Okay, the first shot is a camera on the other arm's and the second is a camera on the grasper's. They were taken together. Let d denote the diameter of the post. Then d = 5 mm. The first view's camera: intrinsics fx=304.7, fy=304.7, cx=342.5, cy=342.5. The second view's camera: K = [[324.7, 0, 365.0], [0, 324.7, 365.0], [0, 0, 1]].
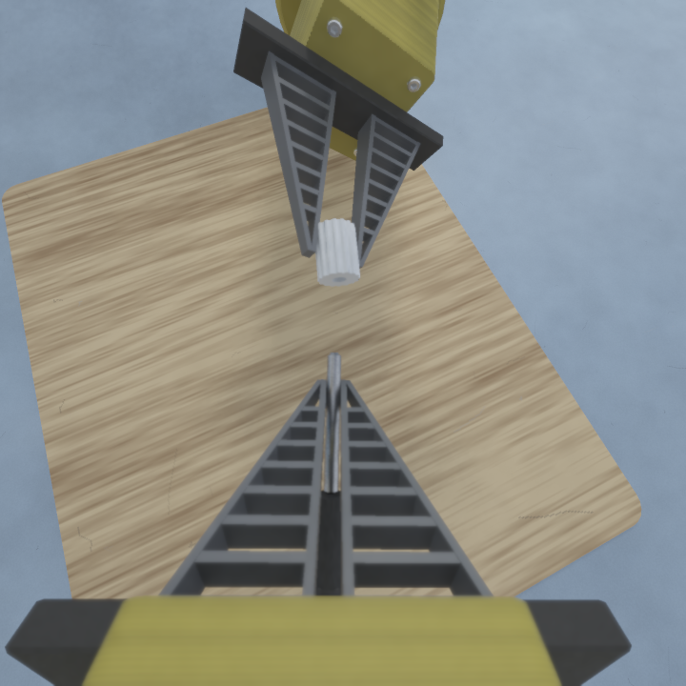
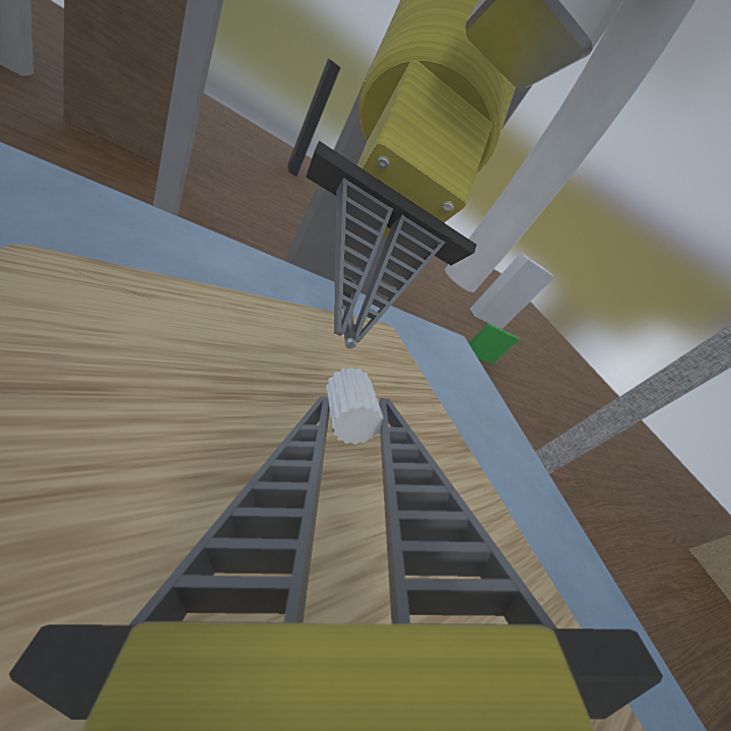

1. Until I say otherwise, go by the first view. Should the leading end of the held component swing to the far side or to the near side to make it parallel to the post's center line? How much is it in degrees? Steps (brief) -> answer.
Leading end at [339, 279]
10 mm back along its center line: [336, 253]
If it were straight, that would be at [339, 254]
The difference has a component of 0.3 px to the near side
At about 1.17 px/mm, that's 0.3 / 1.17 = 0.3 mm
Its rear end leans asin(0.3 / 10) = 2° that way, so its leading end points to the far side
So: 2° to the near side

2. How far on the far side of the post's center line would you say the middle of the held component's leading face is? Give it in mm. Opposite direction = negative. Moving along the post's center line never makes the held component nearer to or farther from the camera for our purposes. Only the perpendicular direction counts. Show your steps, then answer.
The first view: leading end at [339, 279], post at [334, 352]
The second view: leading end at [348, 385], post at [350, 345]
Let g be the gap along the axis, d the offset away from the first view's camera, and s the offset to the right in the first view
s ≈ 1.1 mm
In the first view it looks 26.8 mm out along the axis: 0.99 g - 0.11 d = 26.8
In the second view it looks 14.0 mm out along the axis: 0.49 g + 0.74 d - 0.47 s = 14.0
Solving: g = 27.2 mm, d = 1.6 mm
So: 1.6

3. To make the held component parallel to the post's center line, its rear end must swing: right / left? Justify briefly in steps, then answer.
Leading end at [339, 279]
10 mm back along its center line: [336, 253]
If it were straight, that would be at [339, 254]
The difference has a component of 3.1 px left
At about 2.7 px/mm, that's 3.1 / 2.7 = 1.1 mm
Its rear end leans asin(1.1 / 10) = 6° that way, so its leading end points right
So: right
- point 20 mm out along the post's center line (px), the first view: [335, 297]
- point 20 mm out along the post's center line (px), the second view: [352, 371]
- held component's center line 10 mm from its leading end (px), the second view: [353, 404]
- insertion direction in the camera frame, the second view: [-0.08, -0.54, 0.84]
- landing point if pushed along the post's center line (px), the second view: [346, 347]
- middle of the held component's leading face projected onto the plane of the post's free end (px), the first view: [337, 353]

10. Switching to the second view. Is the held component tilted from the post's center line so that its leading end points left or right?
left
